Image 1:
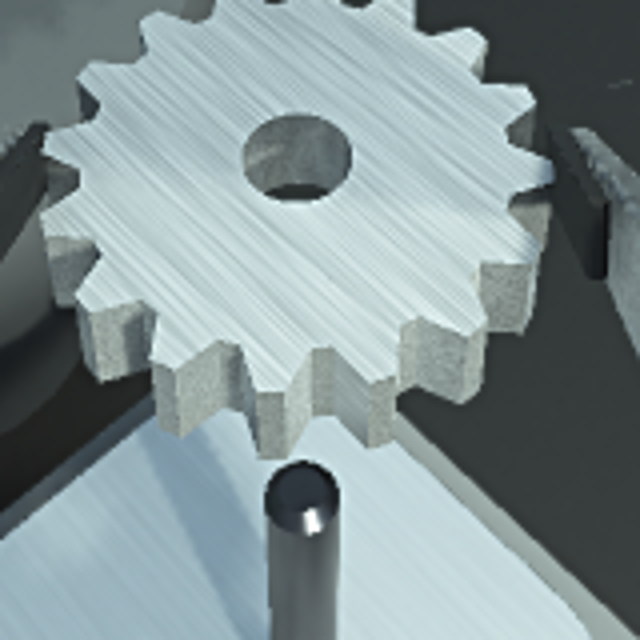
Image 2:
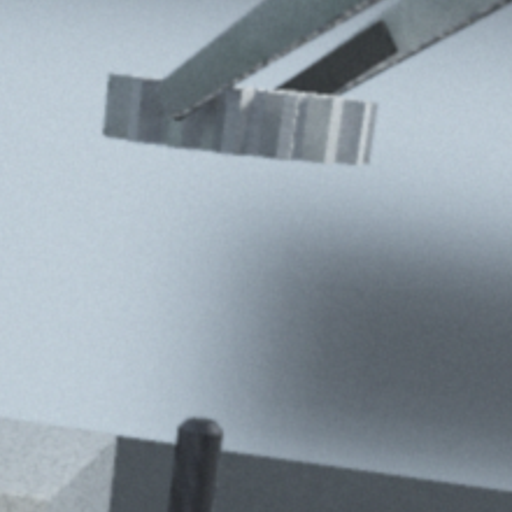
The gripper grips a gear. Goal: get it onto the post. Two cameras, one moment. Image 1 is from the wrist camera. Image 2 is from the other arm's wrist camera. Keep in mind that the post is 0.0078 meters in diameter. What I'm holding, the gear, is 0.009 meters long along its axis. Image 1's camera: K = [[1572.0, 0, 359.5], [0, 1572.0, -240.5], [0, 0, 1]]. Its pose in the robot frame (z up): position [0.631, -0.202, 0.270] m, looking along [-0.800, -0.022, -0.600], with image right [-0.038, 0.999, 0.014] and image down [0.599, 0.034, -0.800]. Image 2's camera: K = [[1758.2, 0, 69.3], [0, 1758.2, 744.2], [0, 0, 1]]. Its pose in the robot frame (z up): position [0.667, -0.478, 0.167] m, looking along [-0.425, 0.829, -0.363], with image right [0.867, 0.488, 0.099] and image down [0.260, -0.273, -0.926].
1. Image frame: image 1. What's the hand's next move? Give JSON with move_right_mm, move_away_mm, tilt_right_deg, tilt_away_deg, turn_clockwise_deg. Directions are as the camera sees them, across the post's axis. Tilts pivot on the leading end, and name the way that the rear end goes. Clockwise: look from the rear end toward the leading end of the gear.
{"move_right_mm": 0.0, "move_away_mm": -0.2, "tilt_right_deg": 0, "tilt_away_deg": 0, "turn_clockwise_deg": 0}
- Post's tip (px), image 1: [302, 489]
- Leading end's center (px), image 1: [298, 226]
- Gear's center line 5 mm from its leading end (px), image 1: [297, 189]
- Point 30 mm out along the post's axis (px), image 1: [299, 317]
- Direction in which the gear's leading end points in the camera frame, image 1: [-0.01, 0.80, 0.60]
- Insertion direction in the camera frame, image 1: [-0.01, 0.80, 0.60]
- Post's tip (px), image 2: [201, 420]
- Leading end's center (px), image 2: [235, 149]
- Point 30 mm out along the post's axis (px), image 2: [225, 234]
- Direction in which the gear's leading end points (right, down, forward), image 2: [-0.10, 0.93, 0.36]
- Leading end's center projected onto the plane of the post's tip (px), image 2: [200, 420]
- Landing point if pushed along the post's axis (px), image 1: [302, 487]

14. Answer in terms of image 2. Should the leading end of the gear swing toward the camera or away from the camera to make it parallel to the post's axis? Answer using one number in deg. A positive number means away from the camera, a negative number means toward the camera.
0
